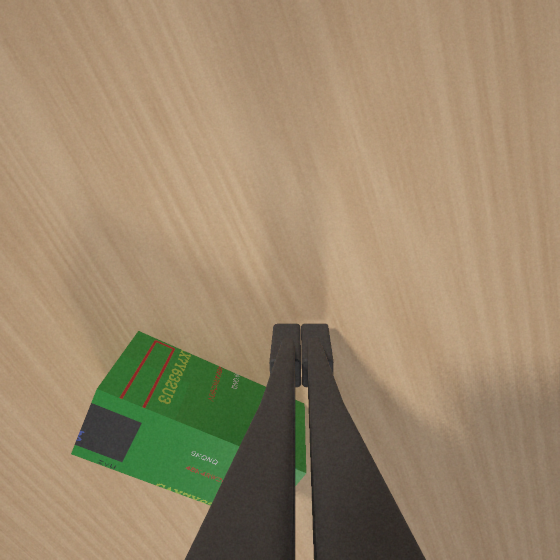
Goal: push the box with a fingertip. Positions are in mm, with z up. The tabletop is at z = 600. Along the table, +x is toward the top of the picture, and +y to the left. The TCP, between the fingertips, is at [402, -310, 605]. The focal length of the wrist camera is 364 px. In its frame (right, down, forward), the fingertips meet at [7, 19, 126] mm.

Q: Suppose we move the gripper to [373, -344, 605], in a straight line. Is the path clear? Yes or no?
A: Yes
